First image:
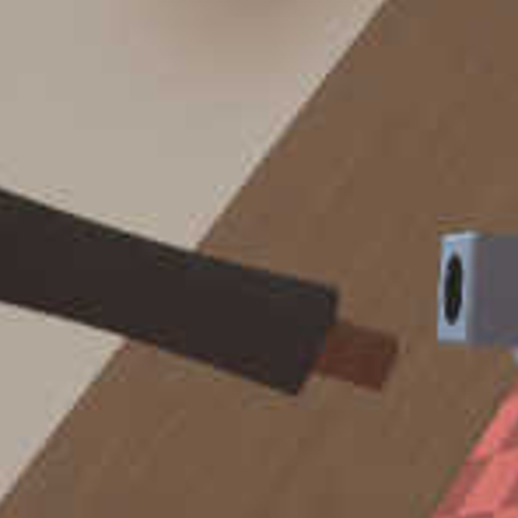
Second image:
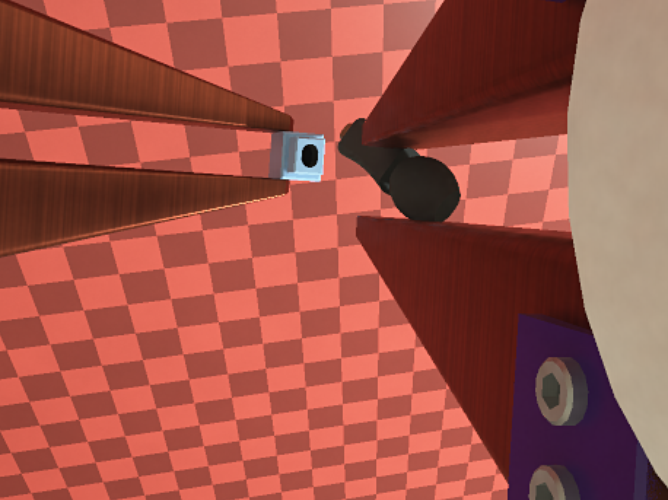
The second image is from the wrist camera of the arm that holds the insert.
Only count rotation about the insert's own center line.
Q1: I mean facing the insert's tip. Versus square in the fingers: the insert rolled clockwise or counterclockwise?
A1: Counterclockwise

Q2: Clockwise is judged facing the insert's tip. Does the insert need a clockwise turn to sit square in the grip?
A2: Yes
